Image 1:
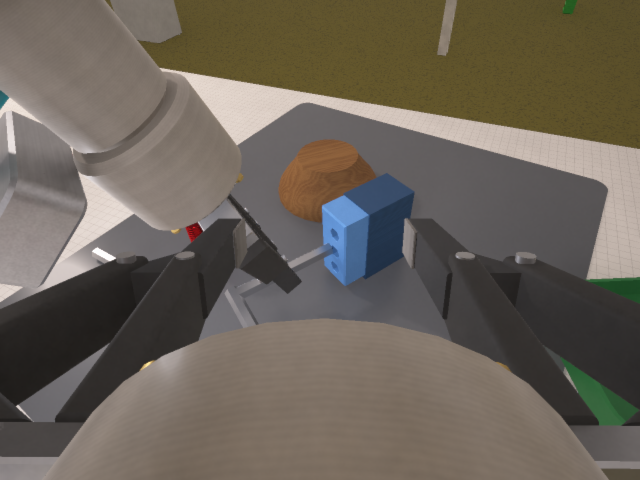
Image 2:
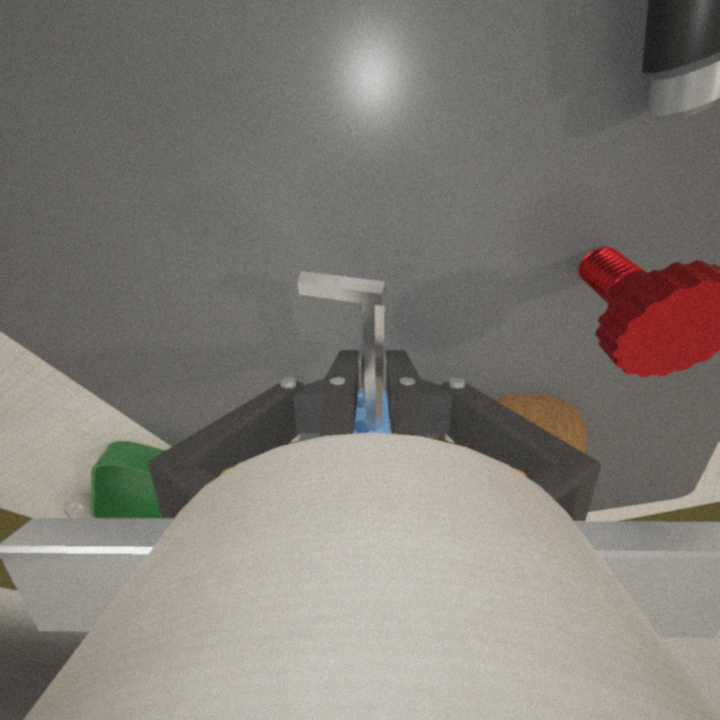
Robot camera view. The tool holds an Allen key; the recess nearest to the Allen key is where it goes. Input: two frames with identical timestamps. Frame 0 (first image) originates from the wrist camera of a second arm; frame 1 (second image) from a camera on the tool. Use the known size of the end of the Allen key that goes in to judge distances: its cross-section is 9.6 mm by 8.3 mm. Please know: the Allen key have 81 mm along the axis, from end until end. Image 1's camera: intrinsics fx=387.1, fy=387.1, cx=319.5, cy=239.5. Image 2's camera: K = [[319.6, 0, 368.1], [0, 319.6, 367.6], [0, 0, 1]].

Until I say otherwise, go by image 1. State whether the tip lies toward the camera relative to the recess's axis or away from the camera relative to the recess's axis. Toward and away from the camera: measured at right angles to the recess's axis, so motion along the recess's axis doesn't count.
Away
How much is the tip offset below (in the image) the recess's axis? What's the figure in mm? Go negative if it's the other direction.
-4.0
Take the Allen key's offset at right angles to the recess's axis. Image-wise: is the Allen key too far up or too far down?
Too far up
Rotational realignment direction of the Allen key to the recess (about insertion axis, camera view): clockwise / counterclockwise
counterclockwise
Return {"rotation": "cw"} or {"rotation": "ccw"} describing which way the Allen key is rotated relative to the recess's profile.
{"rotation": "cw"}
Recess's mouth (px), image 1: (334,251)
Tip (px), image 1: (330,248)
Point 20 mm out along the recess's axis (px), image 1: (311,264)
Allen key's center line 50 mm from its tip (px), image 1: (269,278)
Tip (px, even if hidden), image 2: (373,424)
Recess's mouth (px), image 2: (362,425)
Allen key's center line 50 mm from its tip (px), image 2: (372,349)
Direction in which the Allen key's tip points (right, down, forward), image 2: [0.02, 0.74, 0.67]
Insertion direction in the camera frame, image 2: [0.05, 0.74, 0.67]
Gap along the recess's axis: 0.3 mm
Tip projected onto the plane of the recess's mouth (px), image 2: (373,424)
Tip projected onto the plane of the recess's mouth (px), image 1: (330,248)
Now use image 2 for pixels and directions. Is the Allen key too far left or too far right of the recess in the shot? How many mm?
Right, 5.4 mm
